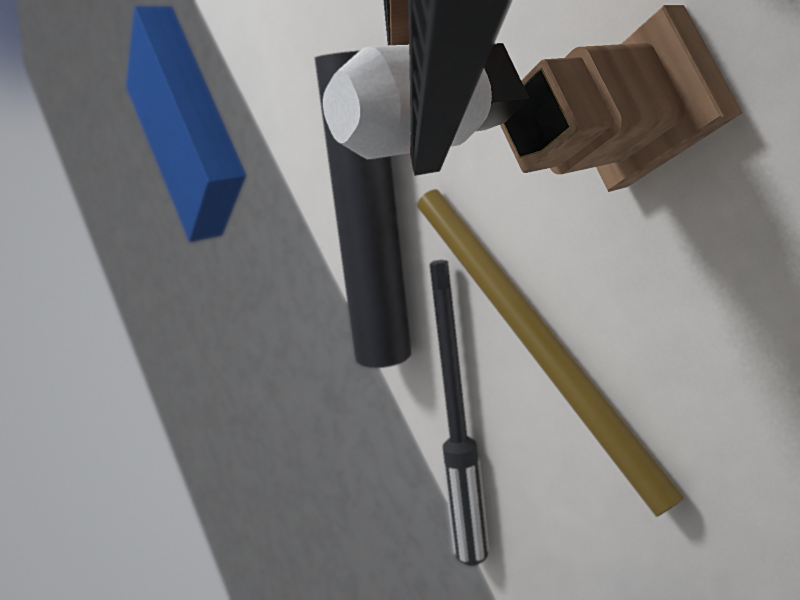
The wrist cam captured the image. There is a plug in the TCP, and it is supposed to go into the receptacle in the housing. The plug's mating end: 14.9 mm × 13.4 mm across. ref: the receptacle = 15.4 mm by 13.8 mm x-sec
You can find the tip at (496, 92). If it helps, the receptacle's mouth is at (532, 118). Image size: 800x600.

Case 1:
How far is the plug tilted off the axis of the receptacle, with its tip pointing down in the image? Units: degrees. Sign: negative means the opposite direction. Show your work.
Tip at (496, 92)
30 mm back along its center line: (381, 103)
If it were straight, that would be at (382, 104)
The difference has a component of 1.1 px up in the image
At about 5.49 px/mm, that's 1.1 / 5.49 = 0.2 mm
Its rear end leans asin(0.2 / 30) = 0° that way
Answer: 0

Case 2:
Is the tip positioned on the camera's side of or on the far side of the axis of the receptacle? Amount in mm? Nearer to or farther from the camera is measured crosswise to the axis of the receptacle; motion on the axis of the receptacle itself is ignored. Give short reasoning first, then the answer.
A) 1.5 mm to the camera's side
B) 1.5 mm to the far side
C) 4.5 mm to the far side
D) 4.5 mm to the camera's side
Tip at (496, 92), receptacle at (532, 118)
Gap along the axis ≈ 5.7 mm
Pushed straight in, it lands at (515, 90)
Its miss has a component of 15.1 px away from the camera
Scale that way ≈ 3.39 px/mm
Offset = 15.1 / 3.39 = 4.5 mm
Answer: C

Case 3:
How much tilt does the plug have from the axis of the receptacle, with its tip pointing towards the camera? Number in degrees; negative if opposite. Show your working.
Tip at (496, 92)
30 mm back along its center line: (381, 103)
If it were straight, that would be at (382, 104)
The difference has a component of 0.5 px away from the camera
At about 2.97 px/mm, that's 0.5 / 2.97 = 0.2 mm
Its rear end leans asin(0.2 / 30) = 0° that way
Answer: 0
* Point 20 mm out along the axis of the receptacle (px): (463, 129)
